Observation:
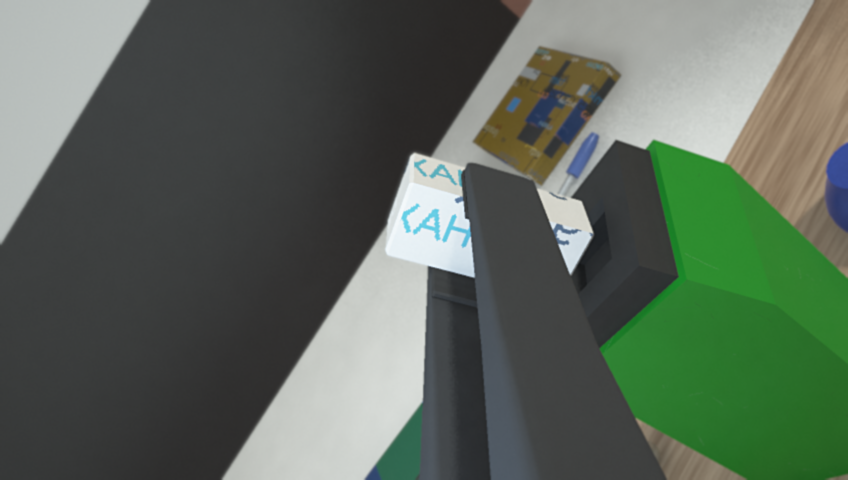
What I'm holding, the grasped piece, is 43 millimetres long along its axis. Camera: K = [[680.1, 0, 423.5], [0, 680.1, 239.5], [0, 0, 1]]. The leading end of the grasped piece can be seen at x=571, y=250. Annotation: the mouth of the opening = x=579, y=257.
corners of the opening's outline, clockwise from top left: x=598, y=207, x=606, y=256, x=561, y=304, x=557, y=257
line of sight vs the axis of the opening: 64°
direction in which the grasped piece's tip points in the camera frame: [0.95, 0.25, 0.17]
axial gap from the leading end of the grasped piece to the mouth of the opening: 5.1 mm
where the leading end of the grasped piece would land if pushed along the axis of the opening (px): x=590, y=256
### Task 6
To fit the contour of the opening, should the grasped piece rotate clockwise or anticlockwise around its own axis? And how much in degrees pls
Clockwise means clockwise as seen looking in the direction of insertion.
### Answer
clockwise, 16°
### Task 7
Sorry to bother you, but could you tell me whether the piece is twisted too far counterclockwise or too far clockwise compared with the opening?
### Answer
Counterclockwise
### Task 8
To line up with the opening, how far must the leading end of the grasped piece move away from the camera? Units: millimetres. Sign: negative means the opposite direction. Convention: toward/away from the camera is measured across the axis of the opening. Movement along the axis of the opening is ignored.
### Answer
+5.4
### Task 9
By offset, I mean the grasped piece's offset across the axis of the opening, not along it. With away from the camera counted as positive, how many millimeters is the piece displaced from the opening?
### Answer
-5.4 mm
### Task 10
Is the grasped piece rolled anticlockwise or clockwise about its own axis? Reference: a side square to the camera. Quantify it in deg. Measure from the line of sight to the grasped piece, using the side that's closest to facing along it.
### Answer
clockwise, 31°
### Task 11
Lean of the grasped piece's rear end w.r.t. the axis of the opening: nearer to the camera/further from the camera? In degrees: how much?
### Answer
further, 3°
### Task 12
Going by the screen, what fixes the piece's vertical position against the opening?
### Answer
Bring it lower
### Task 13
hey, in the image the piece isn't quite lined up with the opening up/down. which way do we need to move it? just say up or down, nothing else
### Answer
down
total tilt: 3°
